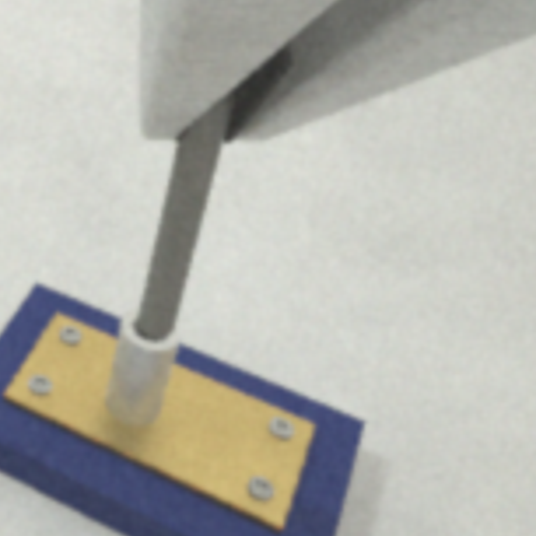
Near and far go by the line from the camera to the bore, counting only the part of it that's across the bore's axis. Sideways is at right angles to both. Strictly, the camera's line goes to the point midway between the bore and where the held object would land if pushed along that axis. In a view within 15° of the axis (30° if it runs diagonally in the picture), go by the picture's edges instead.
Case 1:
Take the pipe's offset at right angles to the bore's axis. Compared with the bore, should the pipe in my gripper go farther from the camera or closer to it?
It should go farther from the camera.
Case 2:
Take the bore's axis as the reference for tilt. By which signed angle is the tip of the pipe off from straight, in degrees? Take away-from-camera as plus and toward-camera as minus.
+3°
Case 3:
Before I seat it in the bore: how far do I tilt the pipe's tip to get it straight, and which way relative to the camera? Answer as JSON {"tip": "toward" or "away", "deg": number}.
{"tip": "toward", "deg": 3}
